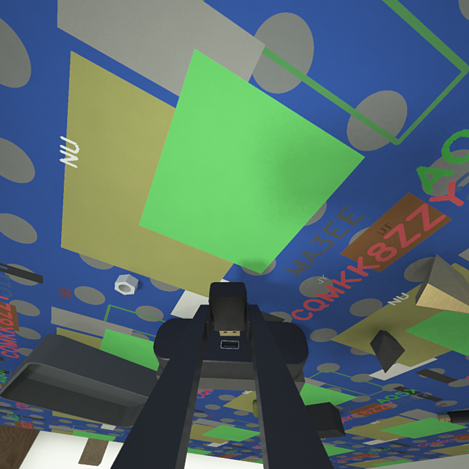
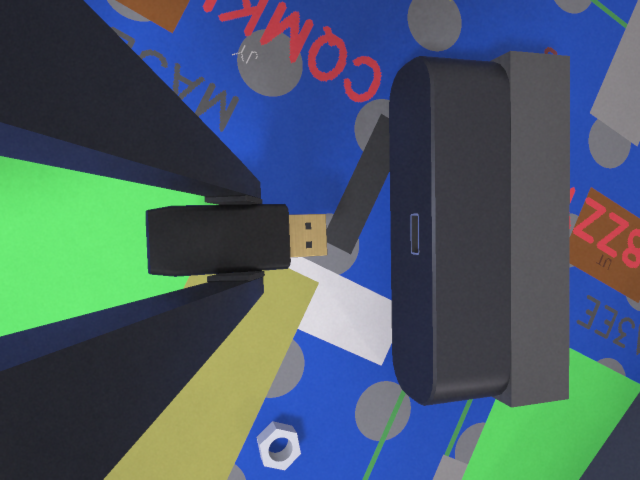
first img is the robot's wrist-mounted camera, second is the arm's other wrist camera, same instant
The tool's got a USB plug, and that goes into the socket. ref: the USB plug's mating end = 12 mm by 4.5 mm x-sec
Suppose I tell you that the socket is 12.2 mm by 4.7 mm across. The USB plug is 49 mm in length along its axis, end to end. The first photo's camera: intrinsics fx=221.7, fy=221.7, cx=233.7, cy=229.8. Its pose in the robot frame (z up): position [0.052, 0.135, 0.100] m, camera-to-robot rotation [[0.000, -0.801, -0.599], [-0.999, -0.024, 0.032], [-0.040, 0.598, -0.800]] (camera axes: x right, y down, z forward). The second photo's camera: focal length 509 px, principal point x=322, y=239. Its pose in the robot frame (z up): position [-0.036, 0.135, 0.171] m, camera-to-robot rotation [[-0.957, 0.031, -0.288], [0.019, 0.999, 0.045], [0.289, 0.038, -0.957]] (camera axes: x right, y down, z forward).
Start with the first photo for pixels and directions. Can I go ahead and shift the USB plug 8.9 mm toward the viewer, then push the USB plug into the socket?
Not yet. That move goes the wrong way. Swing the USB plug's tail end 7.0° away from the viewer, pivoting on its tip. Roll it 2.3° clockwise, as seen from its tail end. Shift the USB plug 8.9 mm away from the viewer. Then push it straight in.
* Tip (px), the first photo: x=230, y=332
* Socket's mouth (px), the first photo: x=229, y=344
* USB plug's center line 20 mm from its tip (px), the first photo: x=229, y=317
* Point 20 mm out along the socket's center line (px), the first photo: x=229, y=330
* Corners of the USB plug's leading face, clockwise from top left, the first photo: x=220, y=328, x=239, y=328, x=240, y=335, x=220, y=336
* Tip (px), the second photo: x=323, y=234
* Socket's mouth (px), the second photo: x=414, y=234
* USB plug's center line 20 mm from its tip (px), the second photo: x=257, y=237
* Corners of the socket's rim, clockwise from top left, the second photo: x=411, y=215, x=418, y=215, x=418, y=253, x=411, y=252
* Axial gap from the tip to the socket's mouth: 33.8 mm
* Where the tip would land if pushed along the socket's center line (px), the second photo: x=428, y=231
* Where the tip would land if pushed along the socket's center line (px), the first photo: x=230, y=357
